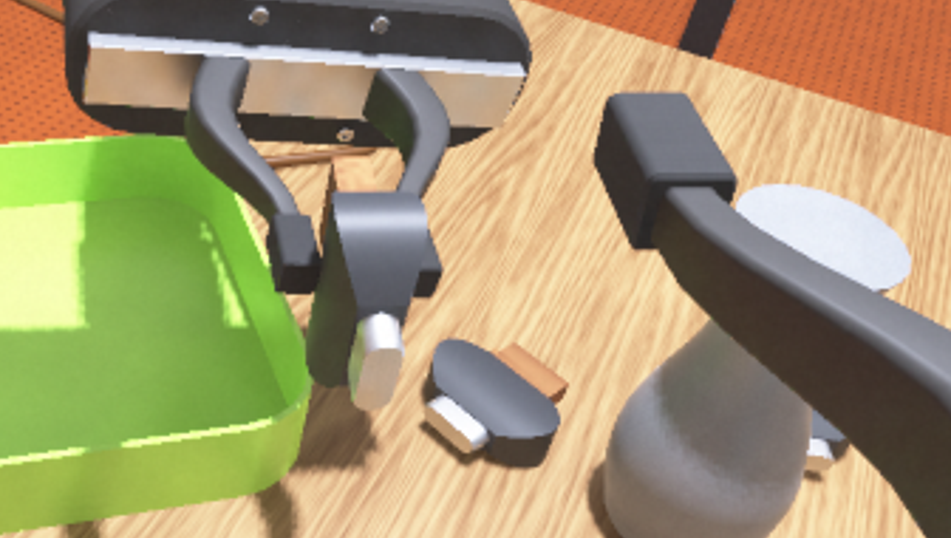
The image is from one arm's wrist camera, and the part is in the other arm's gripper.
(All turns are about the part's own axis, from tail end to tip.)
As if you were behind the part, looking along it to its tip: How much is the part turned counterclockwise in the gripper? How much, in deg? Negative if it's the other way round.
-7
